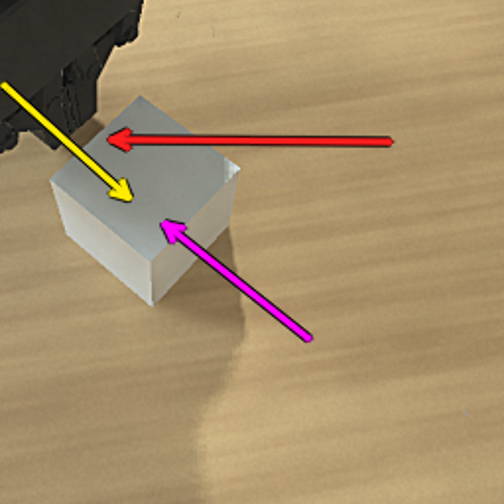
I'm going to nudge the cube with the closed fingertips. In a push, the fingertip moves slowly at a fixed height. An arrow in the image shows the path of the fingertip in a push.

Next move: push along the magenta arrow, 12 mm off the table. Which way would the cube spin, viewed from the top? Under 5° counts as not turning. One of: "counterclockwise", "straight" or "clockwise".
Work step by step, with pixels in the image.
The push goes from [308, 338] to [165, 224].
In the image, it goes mostly left.
The center of mass is at [146, 203]. Projected to the push's height, it's at [146, 210].
The push's line passes through the center of mass.
Pushing left, through the center of mass, slides it with almost no turn.
Answer: straight
